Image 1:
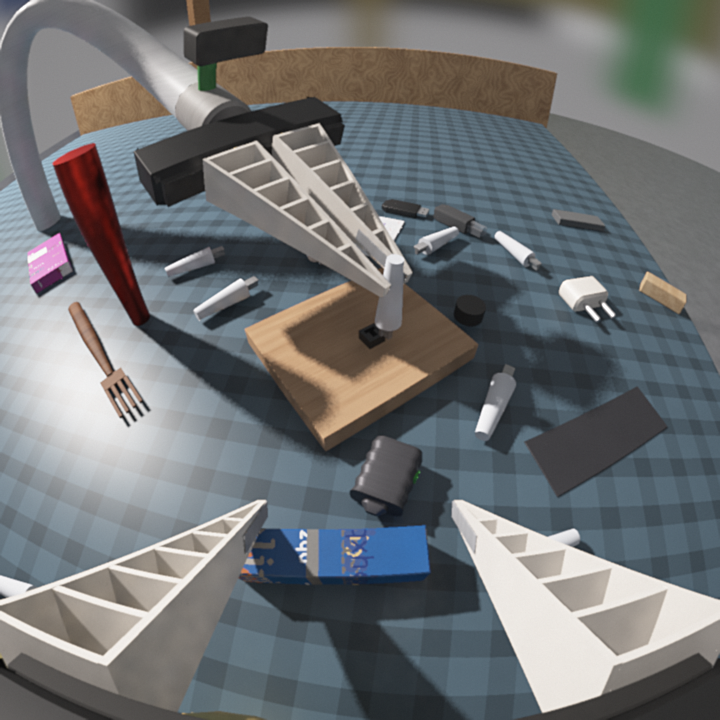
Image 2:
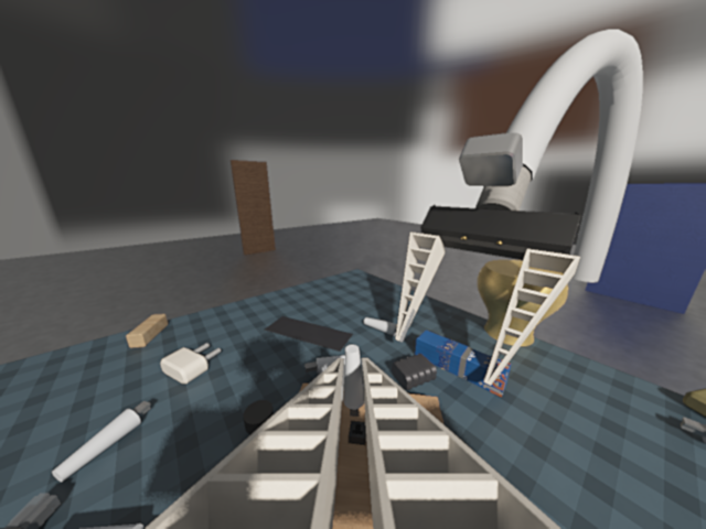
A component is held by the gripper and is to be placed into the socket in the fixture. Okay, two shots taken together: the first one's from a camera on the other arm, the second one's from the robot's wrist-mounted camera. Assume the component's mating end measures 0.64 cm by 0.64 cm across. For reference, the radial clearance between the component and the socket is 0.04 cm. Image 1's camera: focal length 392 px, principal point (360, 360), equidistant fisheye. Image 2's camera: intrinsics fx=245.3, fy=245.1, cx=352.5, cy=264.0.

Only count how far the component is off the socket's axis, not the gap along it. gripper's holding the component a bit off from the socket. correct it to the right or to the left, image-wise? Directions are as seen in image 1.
to the left
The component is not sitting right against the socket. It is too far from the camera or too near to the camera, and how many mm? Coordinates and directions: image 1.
Too near to the camera, by 5 mm.
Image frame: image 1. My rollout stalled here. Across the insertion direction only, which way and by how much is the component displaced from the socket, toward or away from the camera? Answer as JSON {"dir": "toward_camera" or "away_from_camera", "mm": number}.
{"dir": "toward_camera", "mm": 5}
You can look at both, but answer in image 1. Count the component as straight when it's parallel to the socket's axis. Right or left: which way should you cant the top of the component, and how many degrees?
Left, 2 degrees
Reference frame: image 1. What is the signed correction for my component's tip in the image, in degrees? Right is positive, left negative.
2°
